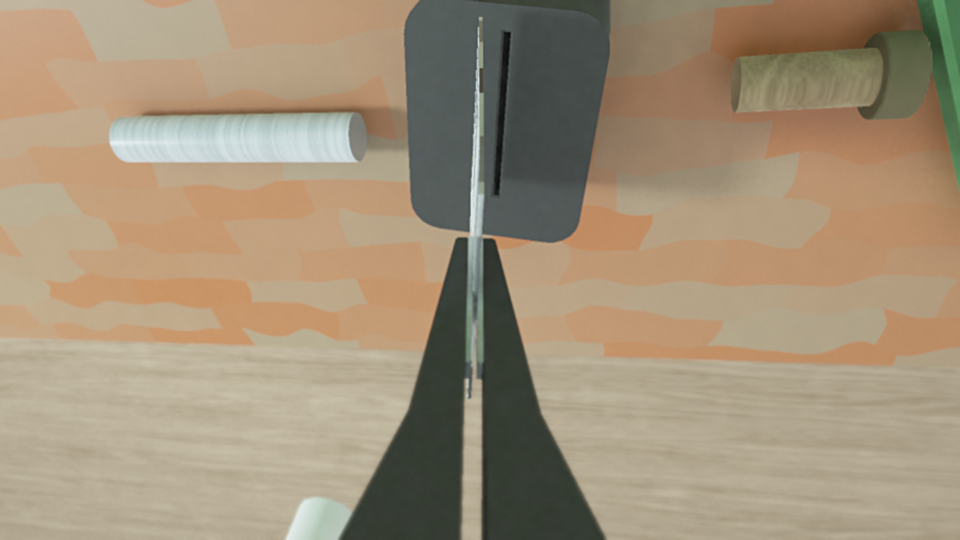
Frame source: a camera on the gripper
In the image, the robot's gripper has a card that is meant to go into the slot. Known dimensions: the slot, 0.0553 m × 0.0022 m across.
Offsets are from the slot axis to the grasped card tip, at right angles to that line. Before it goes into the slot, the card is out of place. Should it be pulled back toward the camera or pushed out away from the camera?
Pushed out

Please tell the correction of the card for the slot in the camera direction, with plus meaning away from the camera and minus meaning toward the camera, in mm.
+4 mm

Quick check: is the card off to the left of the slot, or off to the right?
It's off to the left.

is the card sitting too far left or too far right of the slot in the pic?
too far left

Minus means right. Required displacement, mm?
-8 mm

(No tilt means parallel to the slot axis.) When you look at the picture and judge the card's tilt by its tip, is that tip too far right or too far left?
The tip is too far left.
